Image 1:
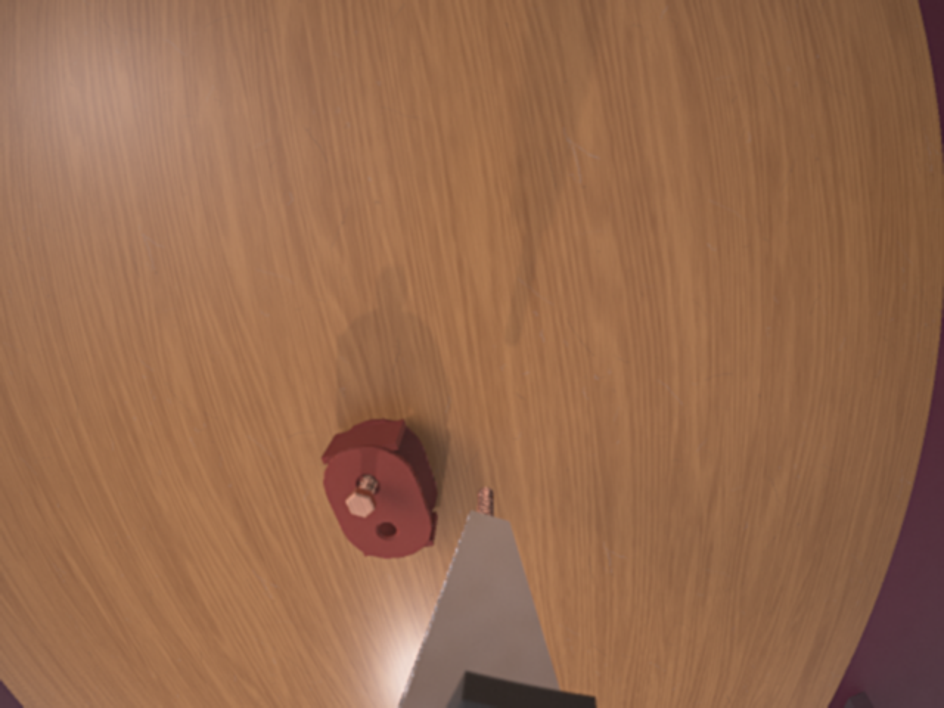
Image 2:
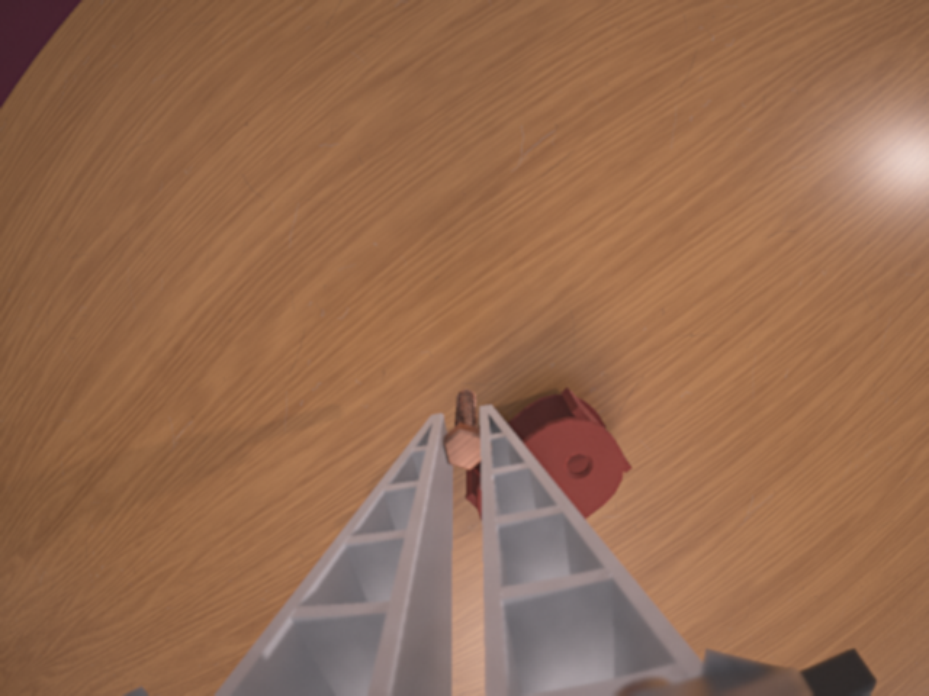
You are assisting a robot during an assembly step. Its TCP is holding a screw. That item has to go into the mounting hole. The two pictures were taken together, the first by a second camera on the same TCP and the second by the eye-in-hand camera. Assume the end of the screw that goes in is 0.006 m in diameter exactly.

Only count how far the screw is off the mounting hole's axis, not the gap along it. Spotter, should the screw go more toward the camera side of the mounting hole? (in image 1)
No

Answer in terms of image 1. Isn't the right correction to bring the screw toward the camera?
No

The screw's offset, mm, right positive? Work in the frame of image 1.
34.7 mm
